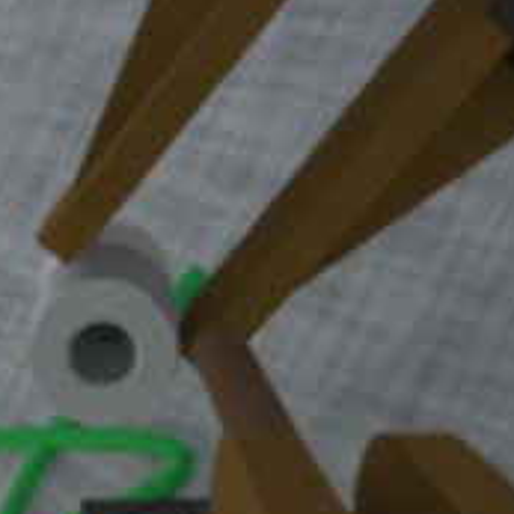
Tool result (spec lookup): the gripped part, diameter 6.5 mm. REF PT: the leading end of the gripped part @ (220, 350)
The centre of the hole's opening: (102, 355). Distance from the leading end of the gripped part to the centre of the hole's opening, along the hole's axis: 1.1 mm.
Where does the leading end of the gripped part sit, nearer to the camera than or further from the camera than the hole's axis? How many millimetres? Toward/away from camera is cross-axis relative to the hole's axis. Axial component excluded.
nearer, 0.3 mm

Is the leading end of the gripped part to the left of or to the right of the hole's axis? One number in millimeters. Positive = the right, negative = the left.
13.8

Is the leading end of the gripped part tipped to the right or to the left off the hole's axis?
left

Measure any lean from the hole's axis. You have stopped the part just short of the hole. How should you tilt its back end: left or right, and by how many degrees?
Left, 4.5°

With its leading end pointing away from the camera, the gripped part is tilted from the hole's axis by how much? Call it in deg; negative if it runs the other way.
2.0

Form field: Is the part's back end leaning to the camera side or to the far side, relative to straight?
The back end leans 2.0° to the camera side.

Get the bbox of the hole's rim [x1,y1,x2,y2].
[69, 323, 136, 387]

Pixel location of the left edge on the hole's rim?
(69, 357)

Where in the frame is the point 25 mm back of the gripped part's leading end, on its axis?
(252, 418)

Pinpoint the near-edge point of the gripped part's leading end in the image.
(219, 323)

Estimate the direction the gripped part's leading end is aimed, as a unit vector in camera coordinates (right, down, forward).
[0.03, -0.35, 0.94]

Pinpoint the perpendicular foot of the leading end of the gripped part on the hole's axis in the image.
(102, 358)

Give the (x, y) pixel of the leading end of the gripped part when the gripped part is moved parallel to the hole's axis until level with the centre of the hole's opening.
(219, 347)

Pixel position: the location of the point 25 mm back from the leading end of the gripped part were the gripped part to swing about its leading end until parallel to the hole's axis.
(233, 427)
